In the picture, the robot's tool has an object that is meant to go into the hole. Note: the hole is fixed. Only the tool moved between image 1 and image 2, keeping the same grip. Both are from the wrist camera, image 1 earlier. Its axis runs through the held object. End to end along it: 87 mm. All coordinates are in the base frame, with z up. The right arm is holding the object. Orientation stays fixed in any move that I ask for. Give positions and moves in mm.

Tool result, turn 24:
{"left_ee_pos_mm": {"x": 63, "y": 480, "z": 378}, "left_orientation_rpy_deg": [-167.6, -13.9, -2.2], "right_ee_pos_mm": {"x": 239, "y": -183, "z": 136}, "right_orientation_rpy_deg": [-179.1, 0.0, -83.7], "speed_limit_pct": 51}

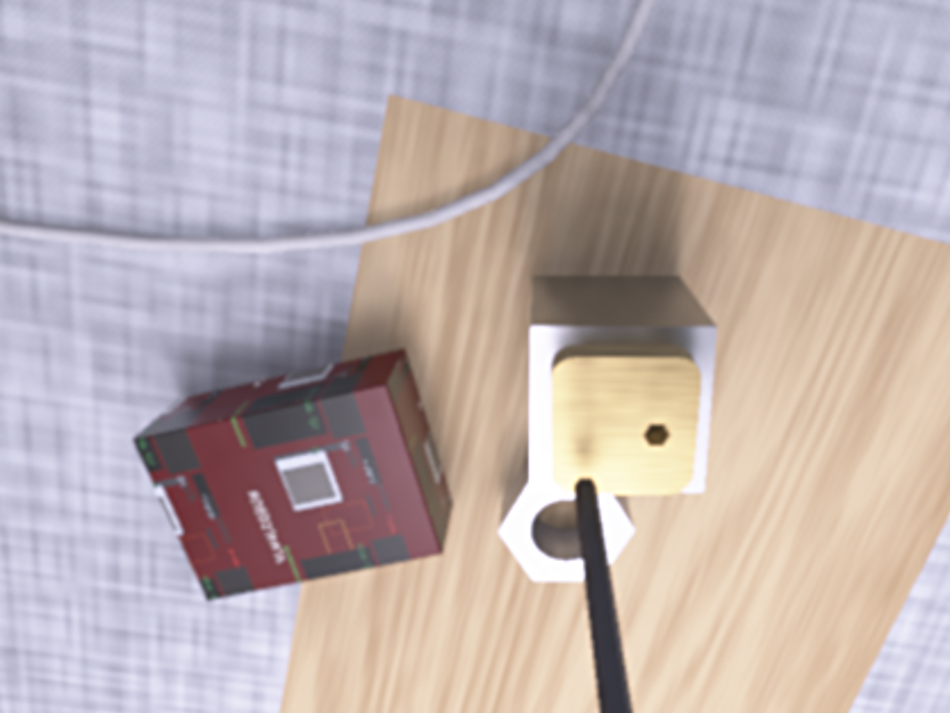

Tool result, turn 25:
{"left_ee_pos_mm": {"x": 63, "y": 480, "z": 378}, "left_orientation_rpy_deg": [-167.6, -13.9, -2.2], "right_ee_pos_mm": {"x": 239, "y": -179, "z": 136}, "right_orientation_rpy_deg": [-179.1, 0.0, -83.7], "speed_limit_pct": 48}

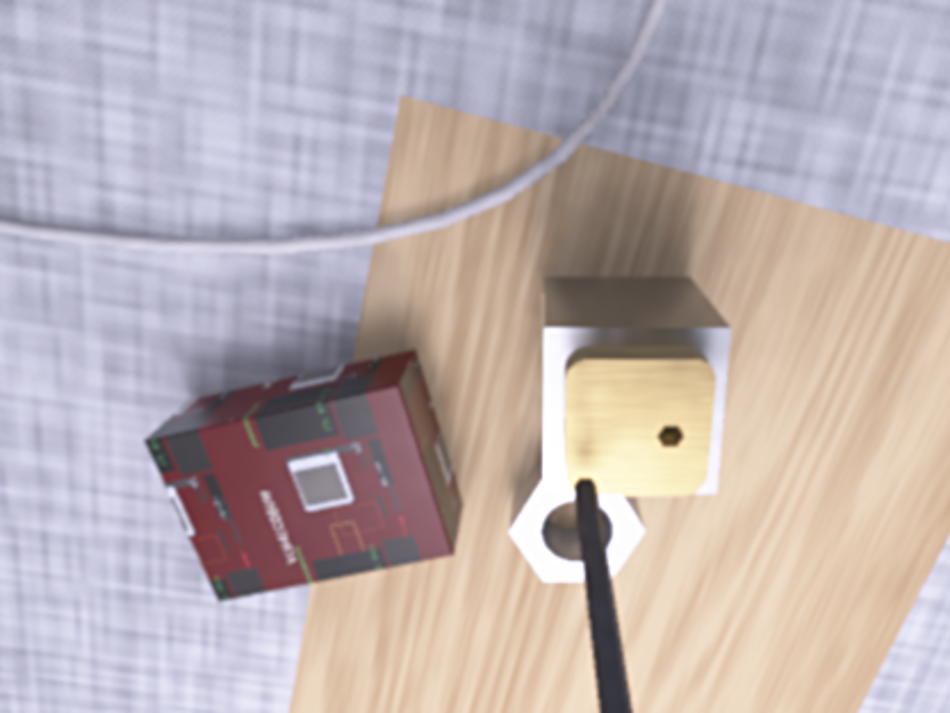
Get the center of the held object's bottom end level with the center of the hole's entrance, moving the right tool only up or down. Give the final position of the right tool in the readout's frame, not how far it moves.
{"x": 239, "y": -179, "z": 129}
